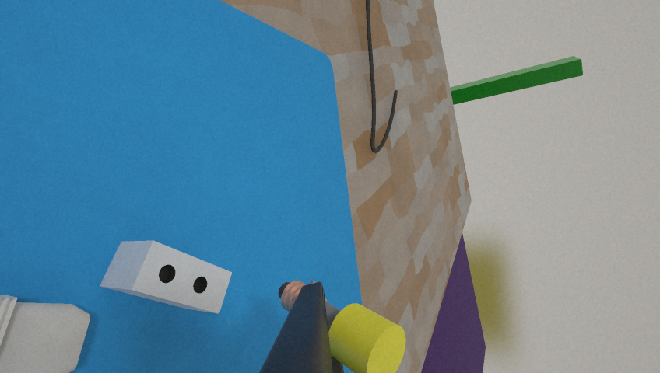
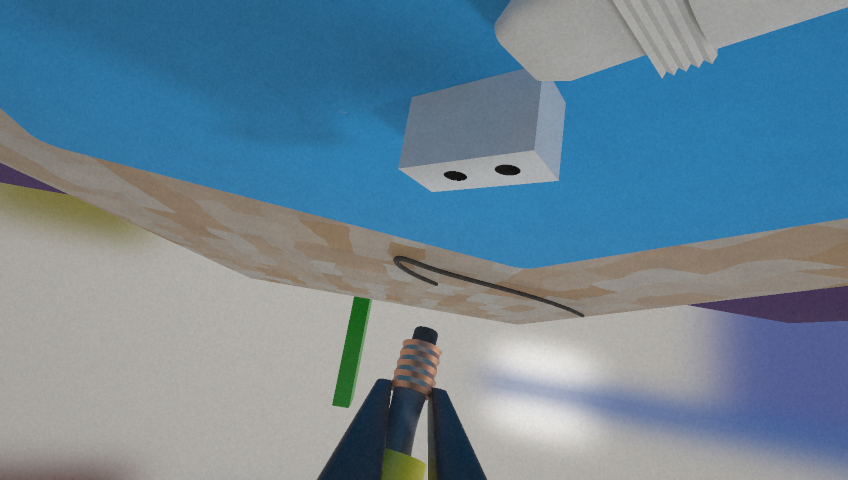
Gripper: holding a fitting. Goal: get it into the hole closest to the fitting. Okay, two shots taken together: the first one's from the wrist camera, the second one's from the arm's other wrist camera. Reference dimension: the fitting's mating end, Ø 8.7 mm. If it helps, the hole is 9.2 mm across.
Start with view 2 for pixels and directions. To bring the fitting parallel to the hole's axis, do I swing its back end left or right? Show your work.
Tip at x=426, y=331
30 mm back along its center line: x=403, y=417
If it were straight, that would be at x=412, y=420
The difference has a component of 9.3 px left
At about 3.04 px/mm, that's 9.3 / 3.04 = 3.1 mm
Its back end leans asin(3.1 / 30) = 6° that way, so its tip points right
Answer: Right
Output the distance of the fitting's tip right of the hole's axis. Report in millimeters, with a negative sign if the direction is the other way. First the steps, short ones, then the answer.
Tip at x=426, y=331, hole at x=455, y=176
Gap along the axis ≈ 59.4 mm
Pushed straight in, it lands at x=450, y=177
Its miss has a component of 4.2 px left
Scale that way ≈ 2.58 px/mm
Offset = 4.2 / 2.58 = 1.6 mm
Answer: -1.6
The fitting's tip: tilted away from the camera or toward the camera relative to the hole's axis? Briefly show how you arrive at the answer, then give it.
If it were straight, the fitting would be seen about 88° from end-on
It's seen about 68° from end-on
Its back end leans 88 - 68 = 20° toward the camera, so its tip points away from the camera
Answer: Away
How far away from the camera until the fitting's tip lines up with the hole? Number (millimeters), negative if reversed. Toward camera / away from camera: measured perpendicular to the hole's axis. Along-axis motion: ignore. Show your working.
View 2: tip at x=426, y=331, hole at x=455, y=176
View 1: tip at x=285, y=290, hole at x=200, y=284
Let g be the gap along the axis, d the offset away from view 2's camera, and s the offset to the right in view 2
s ≈ -1.6 mm
In view 2 it looks 55.7 mm out along the axis: 0.92 g + 0.39 d = 55.7
In view 1 it looks -0.7 mm across the axis (down is positive): -0.71 d - 0.71 s = -0.7
Solving: g = 59.4 mm, d = 2.6 mm
Answer: -2.6
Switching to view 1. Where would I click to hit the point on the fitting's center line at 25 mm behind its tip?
x=320, y=312
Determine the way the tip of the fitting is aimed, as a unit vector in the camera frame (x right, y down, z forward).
[-0.67, -0.14, 0.73]
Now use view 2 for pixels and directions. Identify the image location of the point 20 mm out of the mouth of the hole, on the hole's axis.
x=447, y=225
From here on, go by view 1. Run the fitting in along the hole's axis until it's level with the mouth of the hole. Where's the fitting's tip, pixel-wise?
x=205, y=284
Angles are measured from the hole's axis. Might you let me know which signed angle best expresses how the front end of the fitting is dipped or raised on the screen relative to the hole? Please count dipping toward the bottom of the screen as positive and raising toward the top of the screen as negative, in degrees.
-18°
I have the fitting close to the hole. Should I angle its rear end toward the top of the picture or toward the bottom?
Top
